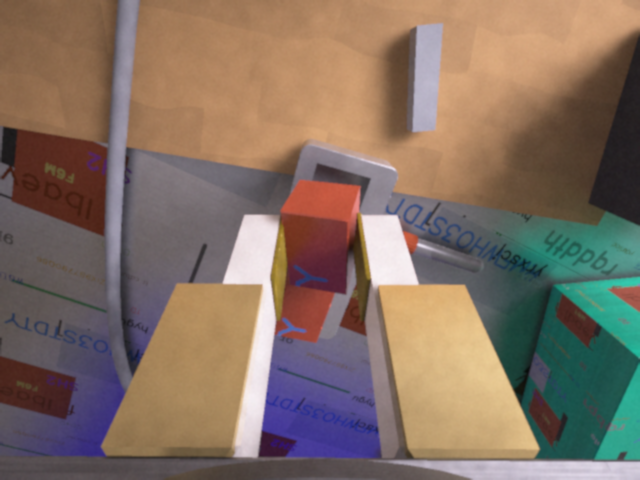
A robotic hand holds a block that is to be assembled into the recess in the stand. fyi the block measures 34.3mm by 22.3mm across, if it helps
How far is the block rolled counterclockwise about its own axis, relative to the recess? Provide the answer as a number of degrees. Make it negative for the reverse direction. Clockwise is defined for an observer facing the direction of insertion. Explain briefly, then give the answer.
Across its leading end, its midline runs from (303, 217) to (357, 224)
Matched to the recess, that would run from (304, 211) to (355, 230)
So it's rolled about 16° counterclockwise
So: 16
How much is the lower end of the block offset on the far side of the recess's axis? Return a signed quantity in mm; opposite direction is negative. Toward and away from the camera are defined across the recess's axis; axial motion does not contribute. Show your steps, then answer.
Leading end at (330, 220), recess at (331, 209)
Gap along the axis ≈ 15.8 mm
Pushed straight in, it lands at (328, 206)
Its miss has a component of 3.1 px to the near side
Scale that way ≈ 2.14 px/mm
Offset = 3.1 / 2.14 = 1.4 mm
So: -1.4
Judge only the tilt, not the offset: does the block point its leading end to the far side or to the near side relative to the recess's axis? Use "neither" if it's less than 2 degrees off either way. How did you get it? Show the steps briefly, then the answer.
Leading end at (330, 220)
20 mm back along its center line: (316, 254)
If it were straight, that would be at (332, 243)
The difference has a component of 9.6 px to the far side
At about 2.58 px/mm, that's 9.6 / 2.58 = 3.7 mm
Its back end leans asin(3.7 / 20) = 11° that way, so its leading end points to the near side
So: near side
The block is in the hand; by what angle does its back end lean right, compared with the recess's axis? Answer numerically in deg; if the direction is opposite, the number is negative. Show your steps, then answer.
Leading end at (330, 220)
20 mm back along its center line: (316, 254)
If it were straight, that would be at (332, 243)
The difference has a component of 17.6 px left
At about 2.92 px/mm, that's 17.6 / 2.92 = 6.0 mm
Its back end leans asin(6.0 / 20) = 17° that way, so its leading end points right
So: -17
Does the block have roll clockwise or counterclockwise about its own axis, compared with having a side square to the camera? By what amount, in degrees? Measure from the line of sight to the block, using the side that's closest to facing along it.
counterclockwise, 18 degrees
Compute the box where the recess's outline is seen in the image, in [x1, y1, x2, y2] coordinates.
[295, 162, 371, 250]
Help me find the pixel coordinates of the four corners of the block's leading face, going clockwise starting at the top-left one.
(301, 180), (359, 186), (355, 256), (306, 249)
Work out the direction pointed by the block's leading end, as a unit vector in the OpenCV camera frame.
[0.25, -0.62, 0.74]
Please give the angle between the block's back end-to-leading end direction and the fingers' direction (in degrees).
14 degrees
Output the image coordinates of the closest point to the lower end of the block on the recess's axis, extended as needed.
(333, 223)
